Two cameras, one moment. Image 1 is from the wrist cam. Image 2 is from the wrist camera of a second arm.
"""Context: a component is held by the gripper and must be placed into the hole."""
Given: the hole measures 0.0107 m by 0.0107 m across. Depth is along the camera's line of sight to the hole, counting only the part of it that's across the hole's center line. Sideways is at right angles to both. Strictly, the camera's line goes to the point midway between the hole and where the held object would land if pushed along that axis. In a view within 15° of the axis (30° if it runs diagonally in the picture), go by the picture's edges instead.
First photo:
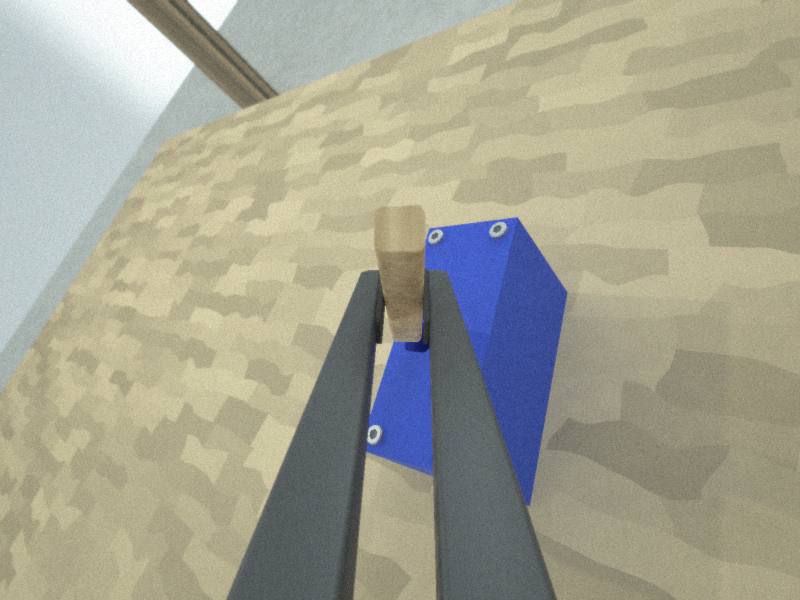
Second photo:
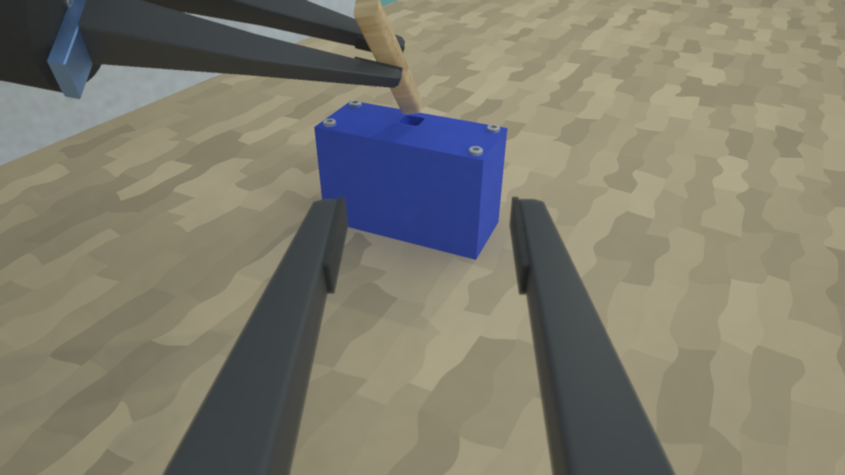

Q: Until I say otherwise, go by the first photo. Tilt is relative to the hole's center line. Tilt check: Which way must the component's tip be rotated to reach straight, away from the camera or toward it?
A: The tip must be rotated 33° toward the camera.
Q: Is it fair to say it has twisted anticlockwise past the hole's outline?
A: Yes
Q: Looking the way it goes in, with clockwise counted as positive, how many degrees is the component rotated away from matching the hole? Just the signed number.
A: -15
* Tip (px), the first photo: [406, 327]
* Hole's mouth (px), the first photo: [419, 337]
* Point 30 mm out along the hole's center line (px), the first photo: [365, 296]
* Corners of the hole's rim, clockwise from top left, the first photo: [411, 322], [436, 323], [427, 353], [402, 350]
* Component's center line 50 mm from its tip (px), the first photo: [402, 263]
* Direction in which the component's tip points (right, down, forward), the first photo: [0.03, 0.35, 0.94]
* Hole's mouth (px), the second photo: [411, 120]
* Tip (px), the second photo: [411, 105]
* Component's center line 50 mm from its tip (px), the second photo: [379, 35]
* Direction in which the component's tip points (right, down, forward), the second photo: [0.25, 0.38, 0.89]
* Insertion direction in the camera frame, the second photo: [-0.01, 0.82, 0.57]
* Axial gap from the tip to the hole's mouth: 8.0 mm
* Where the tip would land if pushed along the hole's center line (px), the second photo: [412, 120]
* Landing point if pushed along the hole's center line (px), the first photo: [419, 337]
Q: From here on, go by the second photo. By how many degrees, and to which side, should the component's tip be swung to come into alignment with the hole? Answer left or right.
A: 15 degrees, left
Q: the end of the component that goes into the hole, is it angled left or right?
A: right
